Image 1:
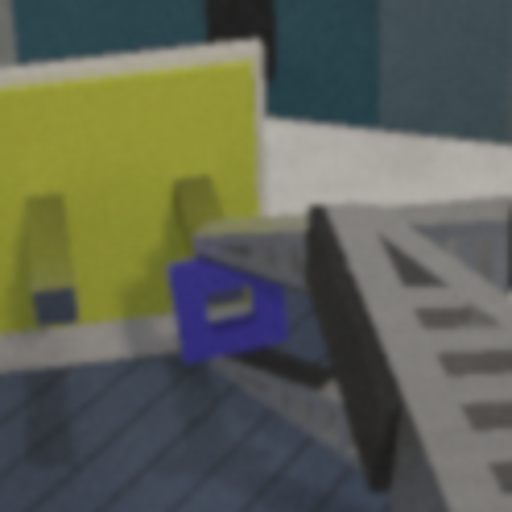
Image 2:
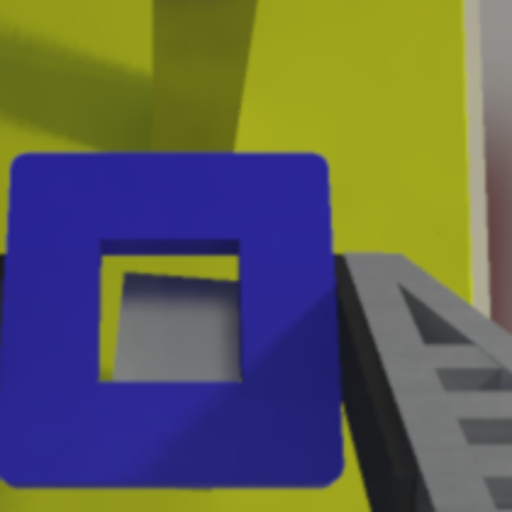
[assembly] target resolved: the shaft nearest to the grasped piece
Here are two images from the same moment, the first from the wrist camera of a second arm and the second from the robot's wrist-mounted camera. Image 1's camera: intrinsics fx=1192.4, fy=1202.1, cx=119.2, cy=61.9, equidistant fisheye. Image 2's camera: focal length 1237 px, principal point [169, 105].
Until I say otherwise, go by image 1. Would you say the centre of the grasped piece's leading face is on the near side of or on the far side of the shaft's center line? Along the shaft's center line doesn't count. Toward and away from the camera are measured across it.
far side
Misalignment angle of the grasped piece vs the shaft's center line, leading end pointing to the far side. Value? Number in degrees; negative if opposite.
-1
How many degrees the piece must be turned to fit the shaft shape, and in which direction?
4° clockwise
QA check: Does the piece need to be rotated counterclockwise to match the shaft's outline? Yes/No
No
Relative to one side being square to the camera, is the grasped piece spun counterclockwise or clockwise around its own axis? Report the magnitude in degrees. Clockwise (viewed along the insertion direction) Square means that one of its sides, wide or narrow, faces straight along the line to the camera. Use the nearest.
clockwise, 13°
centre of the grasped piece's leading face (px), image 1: [226, 297]
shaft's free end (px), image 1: [223, 286]
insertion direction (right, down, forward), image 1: [-0.10, -0.36, 0.93]
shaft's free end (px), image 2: [179, 335]
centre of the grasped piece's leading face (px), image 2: [169, 322]
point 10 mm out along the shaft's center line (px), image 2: [182, 298]
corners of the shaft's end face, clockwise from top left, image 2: [123, 271], [244, 281], [238, 402], [111, 392]
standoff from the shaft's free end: 3 mm
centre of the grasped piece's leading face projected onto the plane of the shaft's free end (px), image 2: [168, 334]
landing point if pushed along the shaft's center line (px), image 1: [223, 289]
